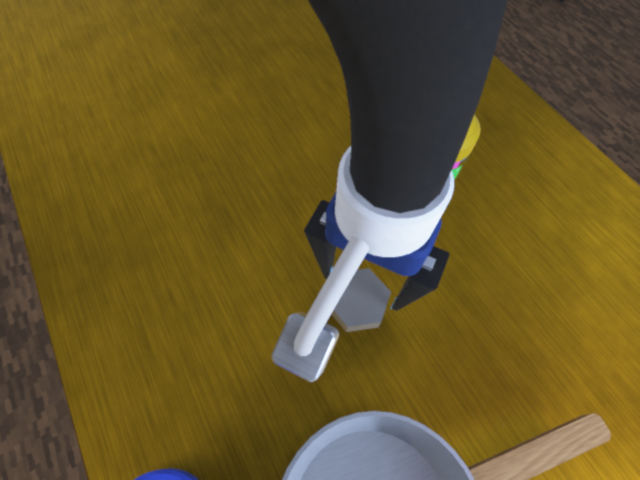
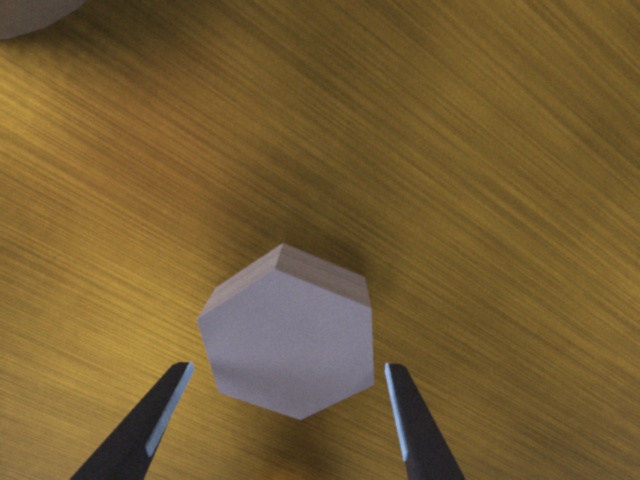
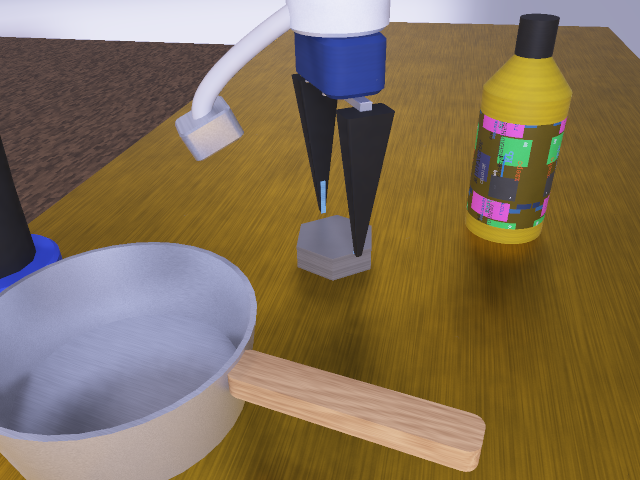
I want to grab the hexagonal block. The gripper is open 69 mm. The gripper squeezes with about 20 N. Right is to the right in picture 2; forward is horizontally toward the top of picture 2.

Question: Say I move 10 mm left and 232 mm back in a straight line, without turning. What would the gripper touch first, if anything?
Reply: The bottle
